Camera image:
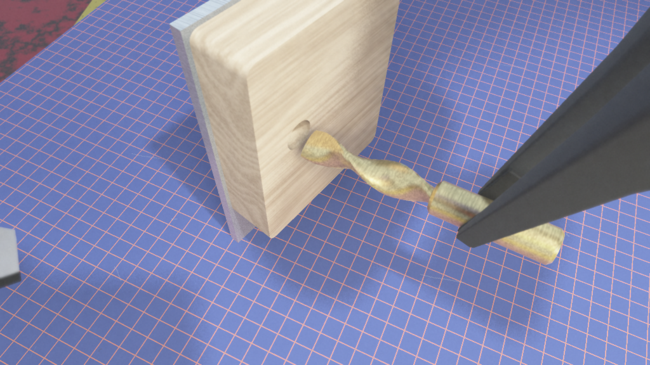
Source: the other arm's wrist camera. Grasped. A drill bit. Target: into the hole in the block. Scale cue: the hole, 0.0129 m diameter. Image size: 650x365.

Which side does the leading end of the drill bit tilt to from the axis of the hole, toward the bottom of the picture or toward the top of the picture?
down
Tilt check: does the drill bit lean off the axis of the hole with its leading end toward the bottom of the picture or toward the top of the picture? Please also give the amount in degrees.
down, 10°
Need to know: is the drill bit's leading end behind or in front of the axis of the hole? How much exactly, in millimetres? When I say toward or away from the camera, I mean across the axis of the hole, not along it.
behind, 0.5 mm
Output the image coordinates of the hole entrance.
(299, 135)
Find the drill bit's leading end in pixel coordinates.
(309, 143)
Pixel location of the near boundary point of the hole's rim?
(292, 130)
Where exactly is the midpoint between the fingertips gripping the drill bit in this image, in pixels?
(474, 219)
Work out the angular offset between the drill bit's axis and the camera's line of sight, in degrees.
65°
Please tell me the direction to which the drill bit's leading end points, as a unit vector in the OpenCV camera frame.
[-0.85, -0.39, 0.35]
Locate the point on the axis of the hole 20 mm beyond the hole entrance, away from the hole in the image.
(340, 162)
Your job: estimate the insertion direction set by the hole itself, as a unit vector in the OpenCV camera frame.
[-0.77, -0.53, 0.34]
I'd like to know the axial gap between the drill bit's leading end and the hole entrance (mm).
5.2 mm
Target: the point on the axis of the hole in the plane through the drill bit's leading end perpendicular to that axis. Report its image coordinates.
(309, 142)
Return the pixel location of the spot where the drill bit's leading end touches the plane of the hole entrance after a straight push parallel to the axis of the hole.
(298, 136)
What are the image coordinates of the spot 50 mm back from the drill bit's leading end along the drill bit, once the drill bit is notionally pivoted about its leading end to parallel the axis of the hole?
(422, 218)
